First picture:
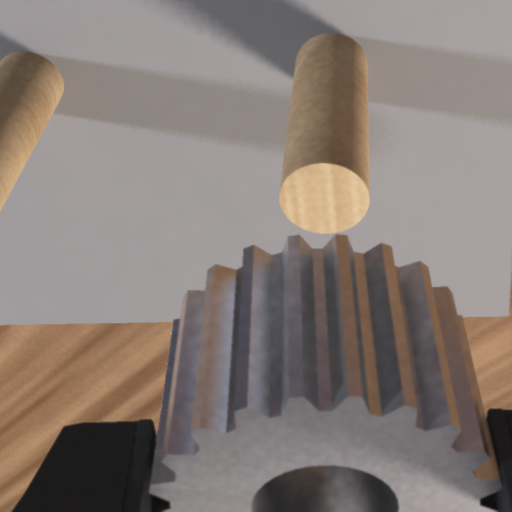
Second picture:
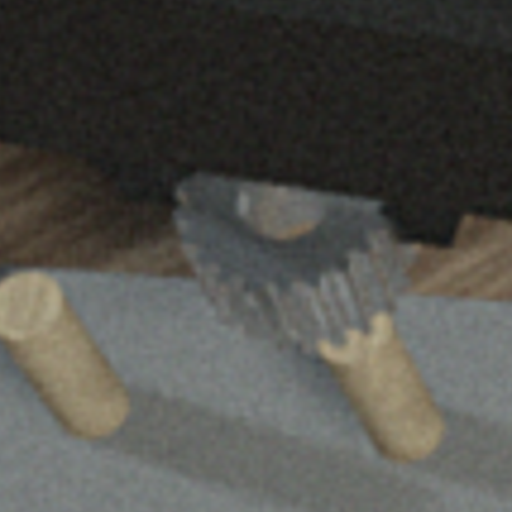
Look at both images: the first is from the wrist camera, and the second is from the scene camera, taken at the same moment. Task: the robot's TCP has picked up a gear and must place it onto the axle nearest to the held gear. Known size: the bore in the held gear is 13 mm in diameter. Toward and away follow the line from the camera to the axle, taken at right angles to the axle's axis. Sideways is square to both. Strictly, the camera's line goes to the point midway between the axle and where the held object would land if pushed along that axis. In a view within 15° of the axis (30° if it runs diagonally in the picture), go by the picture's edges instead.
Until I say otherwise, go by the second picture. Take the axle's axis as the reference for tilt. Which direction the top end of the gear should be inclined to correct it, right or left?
It should be inclined to the left.
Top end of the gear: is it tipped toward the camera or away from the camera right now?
toward
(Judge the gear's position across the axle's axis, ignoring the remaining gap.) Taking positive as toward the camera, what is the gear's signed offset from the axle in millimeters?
+0.6 mm
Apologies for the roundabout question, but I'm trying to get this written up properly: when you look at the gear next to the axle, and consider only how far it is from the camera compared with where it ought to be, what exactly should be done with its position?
Move it farther from the camera
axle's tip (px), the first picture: [324, 199]
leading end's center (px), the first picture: [317, 344]
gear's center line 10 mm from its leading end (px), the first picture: [320, 423]
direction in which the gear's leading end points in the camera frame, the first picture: [0.00, -0.56, 0.83]
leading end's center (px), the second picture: [310, 260]
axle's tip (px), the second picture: [352, 329]
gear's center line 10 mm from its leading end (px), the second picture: [296, 228]
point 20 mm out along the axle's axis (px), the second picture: [317, 266]
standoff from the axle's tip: 23.3 mm
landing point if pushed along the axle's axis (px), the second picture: [350, 334]
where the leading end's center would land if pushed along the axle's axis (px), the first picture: [324, 204]
